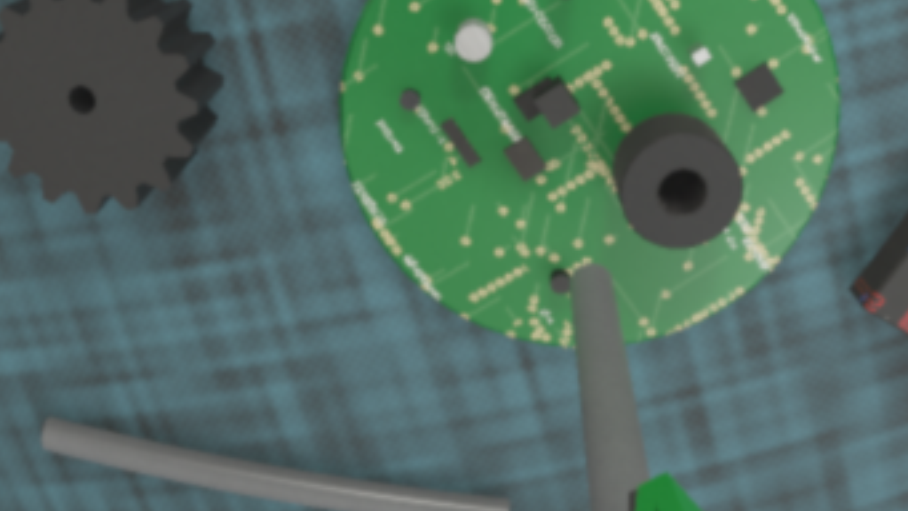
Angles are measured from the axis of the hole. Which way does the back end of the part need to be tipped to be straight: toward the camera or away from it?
The back end needs to be tipped away from the camera.
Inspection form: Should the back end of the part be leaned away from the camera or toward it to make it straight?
The back end should be leaned 2° away from the camera.
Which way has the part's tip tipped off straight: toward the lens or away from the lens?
Away from the lens, by 2°.
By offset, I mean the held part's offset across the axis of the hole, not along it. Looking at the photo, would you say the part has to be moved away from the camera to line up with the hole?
No
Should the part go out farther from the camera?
No
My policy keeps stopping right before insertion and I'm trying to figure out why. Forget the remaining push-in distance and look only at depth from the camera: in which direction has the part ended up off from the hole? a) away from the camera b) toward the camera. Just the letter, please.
a
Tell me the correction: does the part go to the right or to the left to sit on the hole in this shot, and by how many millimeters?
To the right, 20.6 millimeters
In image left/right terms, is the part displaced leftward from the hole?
Yes
